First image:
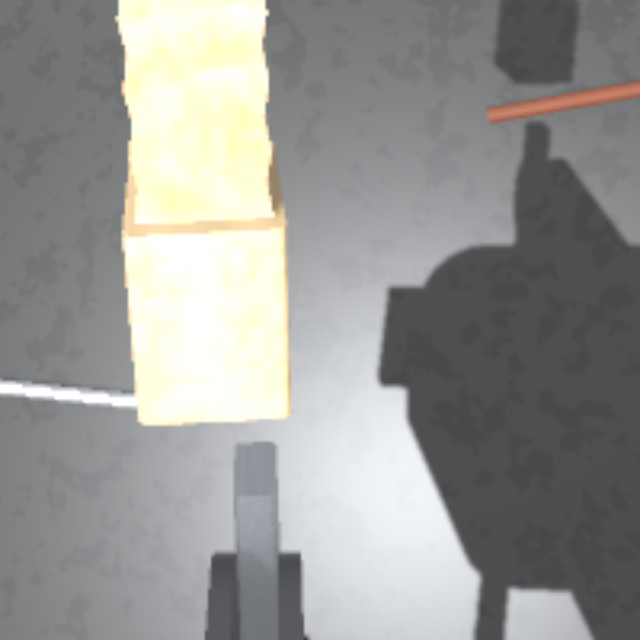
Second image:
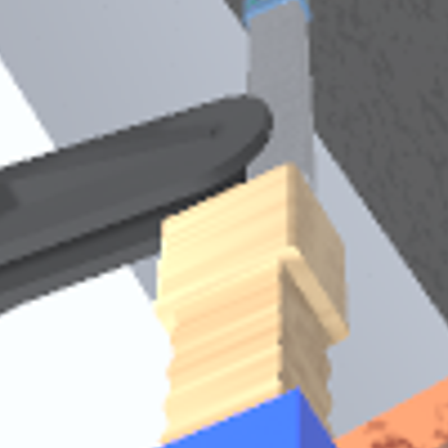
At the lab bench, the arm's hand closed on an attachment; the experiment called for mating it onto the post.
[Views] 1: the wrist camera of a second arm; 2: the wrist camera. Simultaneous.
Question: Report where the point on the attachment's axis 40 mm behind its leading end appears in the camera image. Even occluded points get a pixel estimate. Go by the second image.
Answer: [248, 431]
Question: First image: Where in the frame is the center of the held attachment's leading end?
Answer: [214, 367]
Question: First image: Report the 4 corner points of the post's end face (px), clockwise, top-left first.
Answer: [235, 442], [276, 442], [276, 495], [232, 495]
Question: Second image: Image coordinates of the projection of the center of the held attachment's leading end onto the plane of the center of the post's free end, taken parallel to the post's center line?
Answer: [254, 179]
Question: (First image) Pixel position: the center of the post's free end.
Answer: [255, 468]
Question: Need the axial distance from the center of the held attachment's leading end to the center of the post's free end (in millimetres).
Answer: 14 mm
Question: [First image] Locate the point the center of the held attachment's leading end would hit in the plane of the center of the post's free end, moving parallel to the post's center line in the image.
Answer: [220, 482]
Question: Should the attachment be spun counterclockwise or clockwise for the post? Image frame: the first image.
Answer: Clockwise
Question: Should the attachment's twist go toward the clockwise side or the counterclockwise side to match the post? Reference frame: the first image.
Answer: clockwise
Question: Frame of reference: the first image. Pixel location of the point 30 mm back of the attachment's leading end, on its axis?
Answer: [197, 79]
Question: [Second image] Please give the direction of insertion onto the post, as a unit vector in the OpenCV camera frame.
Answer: [0.04, -0.48, 0.87]
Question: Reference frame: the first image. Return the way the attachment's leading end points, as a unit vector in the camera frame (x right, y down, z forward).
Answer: [0.05, 0.92, 0.40]
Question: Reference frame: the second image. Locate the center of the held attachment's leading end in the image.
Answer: [254, 234]
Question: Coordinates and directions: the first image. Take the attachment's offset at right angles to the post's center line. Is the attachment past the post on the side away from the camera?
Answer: No
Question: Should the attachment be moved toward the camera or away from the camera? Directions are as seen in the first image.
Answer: away from the camera
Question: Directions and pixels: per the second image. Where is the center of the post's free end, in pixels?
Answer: [281, 194]
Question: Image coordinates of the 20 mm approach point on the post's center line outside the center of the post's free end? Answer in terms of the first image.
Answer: [247, 298]
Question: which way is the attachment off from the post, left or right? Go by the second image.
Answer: left
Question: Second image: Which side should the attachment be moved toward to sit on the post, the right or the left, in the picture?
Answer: right
